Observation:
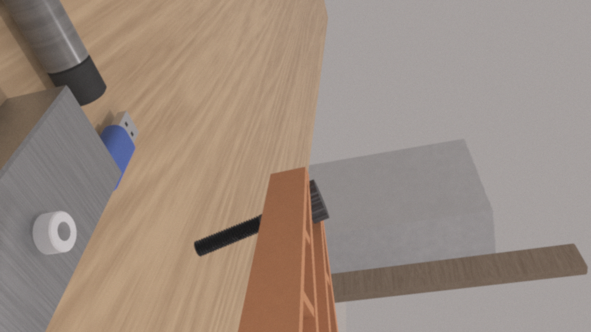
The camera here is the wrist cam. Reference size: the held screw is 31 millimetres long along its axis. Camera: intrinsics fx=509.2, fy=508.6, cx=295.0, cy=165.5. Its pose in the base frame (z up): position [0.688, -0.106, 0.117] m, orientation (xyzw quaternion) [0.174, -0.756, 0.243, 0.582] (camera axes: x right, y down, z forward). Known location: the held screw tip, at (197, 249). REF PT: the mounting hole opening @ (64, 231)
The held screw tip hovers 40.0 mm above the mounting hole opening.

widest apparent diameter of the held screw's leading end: 17 px
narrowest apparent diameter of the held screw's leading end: 5 px
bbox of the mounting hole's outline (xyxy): [57, 221, 70, 241]
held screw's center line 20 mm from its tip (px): (275, 217)
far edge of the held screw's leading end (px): (200, 248)
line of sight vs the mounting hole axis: 53°
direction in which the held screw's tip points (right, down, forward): [-0.92, 0.38, 0.08]
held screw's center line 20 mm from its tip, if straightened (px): (279, 237)
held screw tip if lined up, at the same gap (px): (203, 208)
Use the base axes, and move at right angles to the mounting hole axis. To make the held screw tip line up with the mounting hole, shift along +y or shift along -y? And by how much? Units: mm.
11.6 mm -y
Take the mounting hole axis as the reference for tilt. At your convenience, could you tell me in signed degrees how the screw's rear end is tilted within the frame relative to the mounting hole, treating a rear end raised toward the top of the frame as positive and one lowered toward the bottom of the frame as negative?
+13°
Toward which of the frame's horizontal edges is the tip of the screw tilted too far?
Toward the bottom edge
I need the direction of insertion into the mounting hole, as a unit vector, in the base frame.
[0.00, 0.00, -1.00]
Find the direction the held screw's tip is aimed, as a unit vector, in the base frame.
[-0.03, 0.25, -0.97]
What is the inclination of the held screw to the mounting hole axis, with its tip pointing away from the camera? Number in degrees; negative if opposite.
-6
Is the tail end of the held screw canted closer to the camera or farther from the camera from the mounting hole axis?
farther
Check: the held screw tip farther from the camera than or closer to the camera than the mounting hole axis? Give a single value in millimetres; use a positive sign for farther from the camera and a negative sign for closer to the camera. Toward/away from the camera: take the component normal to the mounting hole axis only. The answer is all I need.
-7.1
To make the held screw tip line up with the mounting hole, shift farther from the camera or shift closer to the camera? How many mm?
7.1 mm farther
